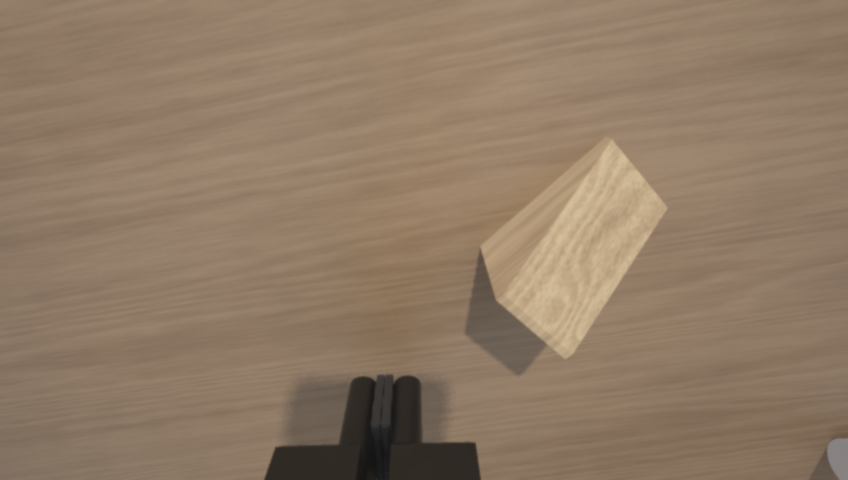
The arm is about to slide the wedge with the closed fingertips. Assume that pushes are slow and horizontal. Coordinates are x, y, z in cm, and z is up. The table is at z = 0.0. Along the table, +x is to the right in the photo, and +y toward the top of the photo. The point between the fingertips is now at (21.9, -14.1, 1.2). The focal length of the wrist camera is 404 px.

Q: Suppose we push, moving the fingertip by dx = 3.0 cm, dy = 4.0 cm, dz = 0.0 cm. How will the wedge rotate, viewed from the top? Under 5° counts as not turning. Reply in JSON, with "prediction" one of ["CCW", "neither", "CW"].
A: {"prediction": "CW"}

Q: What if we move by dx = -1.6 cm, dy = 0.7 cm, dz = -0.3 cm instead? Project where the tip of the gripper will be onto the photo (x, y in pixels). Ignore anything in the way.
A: (328, 377)

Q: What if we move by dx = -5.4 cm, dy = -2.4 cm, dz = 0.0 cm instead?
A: (207, 462)
